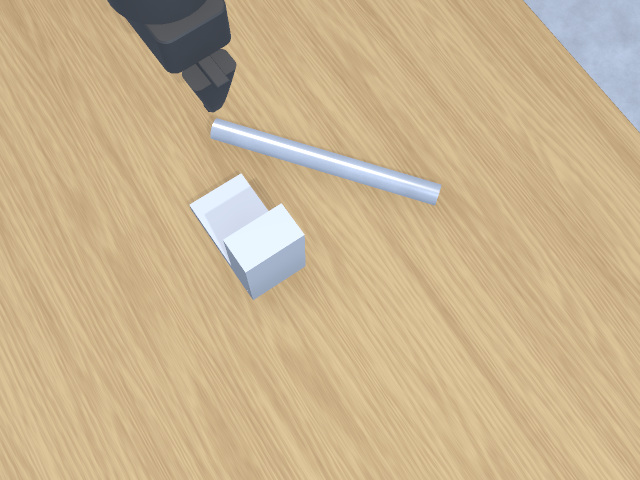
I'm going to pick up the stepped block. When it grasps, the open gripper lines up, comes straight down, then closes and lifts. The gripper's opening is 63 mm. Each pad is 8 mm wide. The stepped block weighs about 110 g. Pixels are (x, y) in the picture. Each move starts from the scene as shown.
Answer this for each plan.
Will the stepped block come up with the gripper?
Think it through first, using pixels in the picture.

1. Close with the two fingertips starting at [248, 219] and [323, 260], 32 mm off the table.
Way in: clear.
The fingers overlap it by 34 mm from their tips.
Width at the pads: 33 mm
Once gripped, the pads press on it about 10° from head-on.
Weight: about 110 g
Center of mass: [259, 245], 22 mm horizontally from the middle of where it's gripped
The pads can hold that.
Answer: Yes

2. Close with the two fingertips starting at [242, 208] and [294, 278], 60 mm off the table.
Way in: clear.
The fingers overlap it by 7 mm from their tips.
Width at the pads: 27 mm
Once gripped, the pads press on it head-on.
Weight: about 110 g
Center of mass: [259, 245], 10 mm horizontally from the middle of where it's gripped
The pads can hold that.
Answer: Yes

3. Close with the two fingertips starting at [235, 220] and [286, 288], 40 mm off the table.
Way in: clear.
The fingers overlap it by 27 mm from their tips.
Width at the pads: 27 mm
Once gripped, the pads press on it head-on.
Weight: about 110 g
Center of mass: [259, 245], 12 mm horizontally from the middle of where it's gripped
The pads can hold that.
Answer: Yes

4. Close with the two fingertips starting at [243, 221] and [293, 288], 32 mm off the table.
Way in: clear.
The fingers overlap it by 35 mm from their tips.
Width at the pads: 27 mm
Once gripped, the pads press on it head-on.
Weight: about 110 g
Center of mass: [259, 245], 11 mm horizontally from the middle of where it's gripped
The pads can hold that.
Answer: Yes

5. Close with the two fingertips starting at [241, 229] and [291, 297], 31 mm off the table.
Way in: clear.
The fingers overlap it by 36 mm from their tips.
Width at the pads: 27 mm
Once gripped, the pads press on it head-on.
Weight: about 110 g
Center of mass: [259, 245], 12 mm horizontally from the middle of where it's gripped
The pads can hold that.
Answer: Yes

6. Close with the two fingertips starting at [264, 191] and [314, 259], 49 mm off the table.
Way in: clear.
The fingers overlap it by 17 mm from their tips.
Width at the pads: 27 mm
Once gripped, the pads press on it head-on.
Weight: about 110 g
Center of mass: [259, 245], 25 mm horizontally from the middle of where it's gripped
The pads can hold that.
Answer: Yes
